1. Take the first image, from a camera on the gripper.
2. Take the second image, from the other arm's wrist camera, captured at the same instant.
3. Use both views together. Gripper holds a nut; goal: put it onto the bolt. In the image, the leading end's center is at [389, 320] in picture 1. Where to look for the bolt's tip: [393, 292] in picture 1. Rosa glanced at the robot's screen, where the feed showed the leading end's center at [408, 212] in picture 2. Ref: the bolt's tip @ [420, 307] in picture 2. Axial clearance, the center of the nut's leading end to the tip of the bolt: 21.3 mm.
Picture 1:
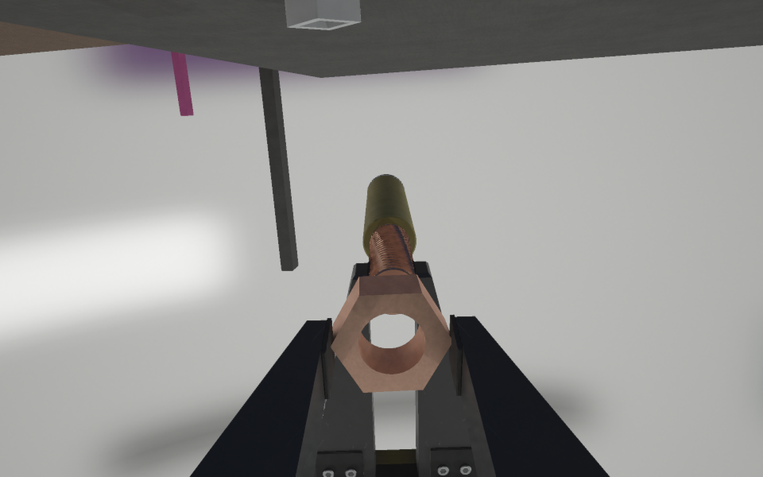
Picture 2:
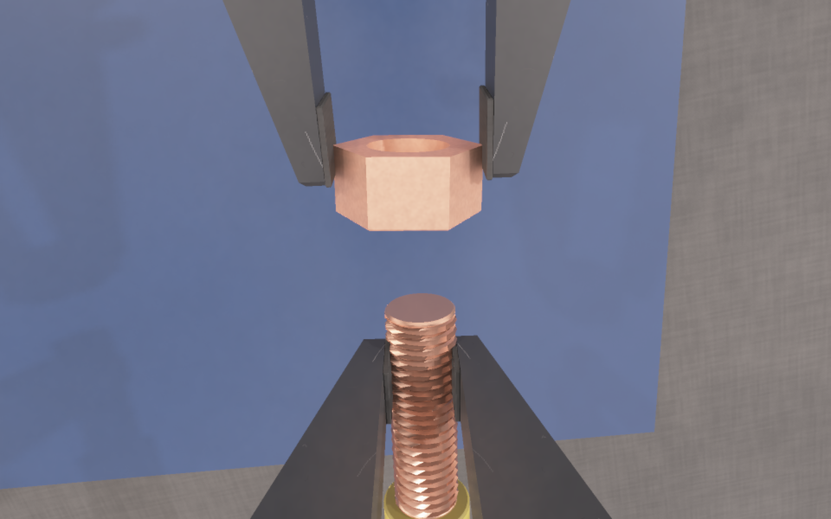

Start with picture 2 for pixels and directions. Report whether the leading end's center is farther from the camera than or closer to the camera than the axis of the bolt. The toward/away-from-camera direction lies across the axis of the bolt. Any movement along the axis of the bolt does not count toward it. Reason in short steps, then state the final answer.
Picture 2: leading end at [408, 212], bolt at [420, 307]
Picture 1: leading end at [389, 320], bolt at [393, 292]
Let g be the gap along the axis, d the offset away from picture 2's camera, and s the offset to the right in picture 2
s ≈ -1.7 mm
In picture 2 it looks 19.5 mm out along the axis: 0.9 g + 0.44 d = 19.5
In picture 1 it looks 7.4 mm out along the axis: 0.38 g - 0.93 d + 0.04 s = 7.4
Solving: g = 21.3 mm, d = 0.7 mm
Answer: Farther

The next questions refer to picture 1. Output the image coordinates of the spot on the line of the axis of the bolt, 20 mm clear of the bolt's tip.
[395, 320]

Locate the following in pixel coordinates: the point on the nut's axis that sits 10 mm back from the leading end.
[391, 337]

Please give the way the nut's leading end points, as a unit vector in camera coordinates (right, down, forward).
[-0.04, -0.28, 0.96]

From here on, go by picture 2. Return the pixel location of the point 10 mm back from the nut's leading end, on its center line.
[408, 163]

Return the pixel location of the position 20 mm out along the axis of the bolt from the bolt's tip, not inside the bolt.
[417, 218]

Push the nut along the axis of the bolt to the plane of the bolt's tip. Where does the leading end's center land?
[412, 306]

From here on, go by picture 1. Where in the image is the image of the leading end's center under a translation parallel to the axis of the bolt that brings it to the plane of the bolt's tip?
[387, 290]
